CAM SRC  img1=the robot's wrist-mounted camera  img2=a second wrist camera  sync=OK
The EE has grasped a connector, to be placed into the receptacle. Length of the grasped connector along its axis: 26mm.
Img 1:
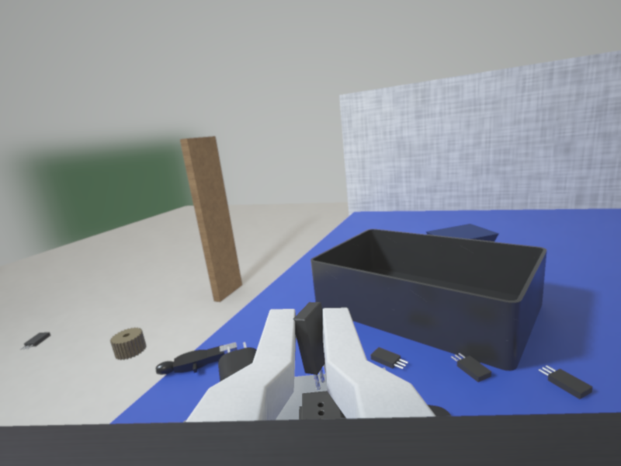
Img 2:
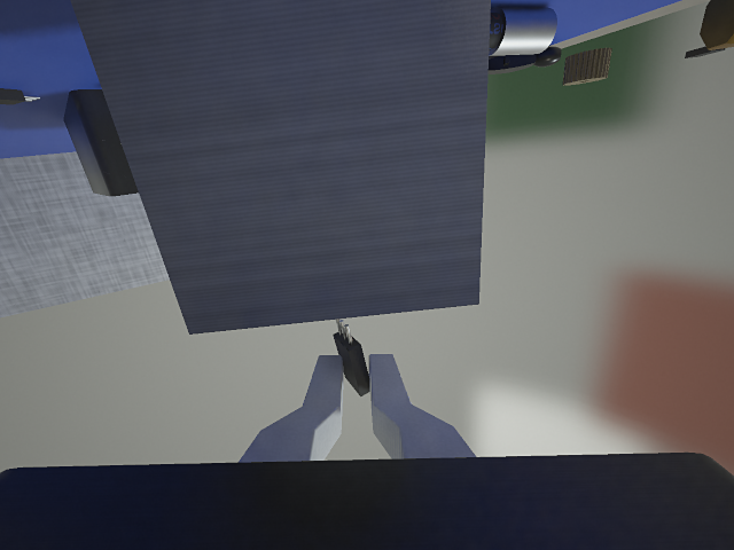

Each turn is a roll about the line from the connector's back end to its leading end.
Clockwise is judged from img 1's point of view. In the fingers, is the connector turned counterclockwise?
no
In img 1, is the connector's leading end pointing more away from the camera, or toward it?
away
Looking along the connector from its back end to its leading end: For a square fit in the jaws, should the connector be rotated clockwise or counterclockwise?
counterclockwise
